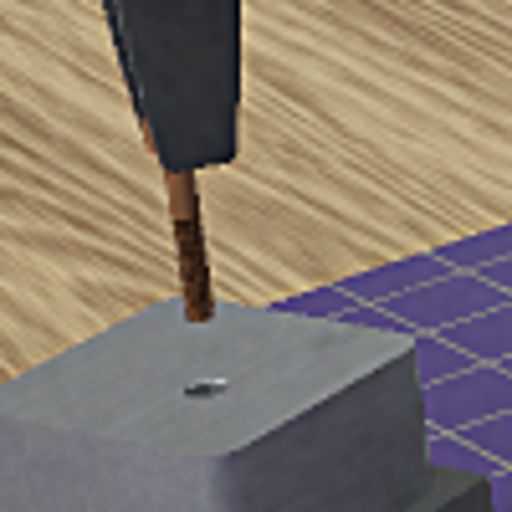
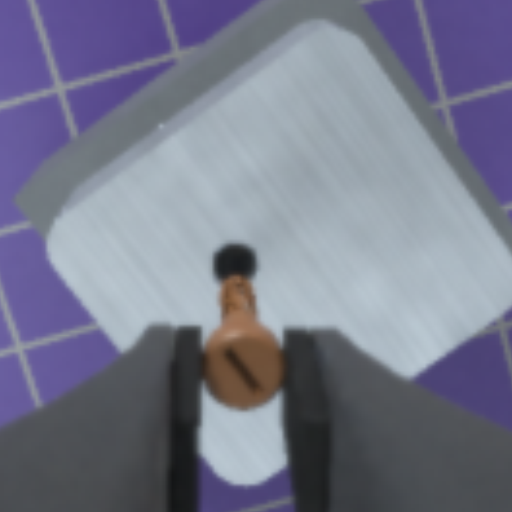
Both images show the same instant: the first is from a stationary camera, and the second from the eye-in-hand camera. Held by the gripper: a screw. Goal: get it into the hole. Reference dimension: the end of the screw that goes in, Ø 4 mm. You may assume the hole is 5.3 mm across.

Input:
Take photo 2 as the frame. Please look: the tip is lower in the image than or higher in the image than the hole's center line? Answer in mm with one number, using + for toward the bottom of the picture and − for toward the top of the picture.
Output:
0.6
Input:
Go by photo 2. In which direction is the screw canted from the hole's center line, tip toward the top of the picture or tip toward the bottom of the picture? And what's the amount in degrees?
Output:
0°
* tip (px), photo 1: (201, 317)
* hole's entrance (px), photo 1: (206, 388)
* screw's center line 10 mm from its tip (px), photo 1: (190, 244)
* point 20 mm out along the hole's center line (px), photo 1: (185, 242)
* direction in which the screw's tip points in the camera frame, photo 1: [0.10, 0.96, 0.26]
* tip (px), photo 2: (237, 292)
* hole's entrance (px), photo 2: (235, 266)
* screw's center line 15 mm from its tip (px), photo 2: (240, 331)
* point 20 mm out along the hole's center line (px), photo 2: (239, 312)
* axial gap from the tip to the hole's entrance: 9.6 mm
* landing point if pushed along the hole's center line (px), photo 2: (235, 271)
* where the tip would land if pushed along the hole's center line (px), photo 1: (211, 387)
